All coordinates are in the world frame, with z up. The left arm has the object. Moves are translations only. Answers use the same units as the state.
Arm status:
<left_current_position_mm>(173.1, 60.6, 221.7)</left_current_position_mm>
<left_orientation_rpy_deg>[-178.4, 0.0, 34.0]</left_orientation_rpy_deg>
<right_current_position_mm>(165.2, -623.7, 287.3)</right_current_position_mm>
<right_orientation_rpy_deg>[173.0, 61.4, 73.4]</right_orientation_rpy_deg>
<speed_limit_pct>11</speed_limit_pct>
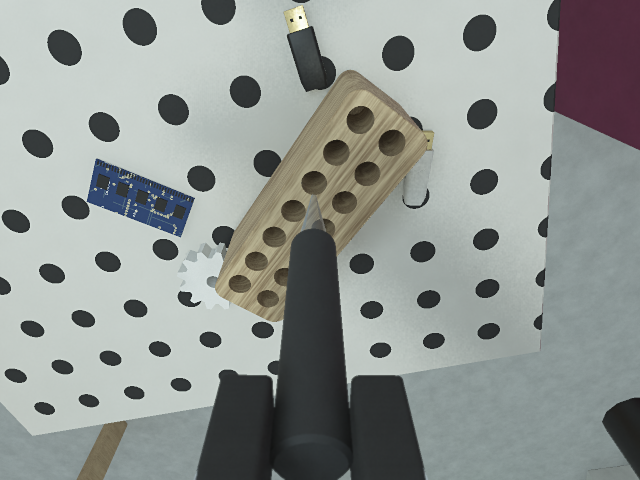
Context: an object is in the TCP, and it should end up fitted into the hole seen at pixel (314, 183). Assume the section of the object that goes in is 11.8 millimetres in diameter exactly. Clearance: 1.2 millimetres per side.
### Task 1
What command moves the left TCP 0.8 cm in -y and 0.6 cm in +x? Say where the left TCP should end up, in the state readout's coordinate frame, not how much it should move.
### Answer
(179.1, 52.6, 221.7)
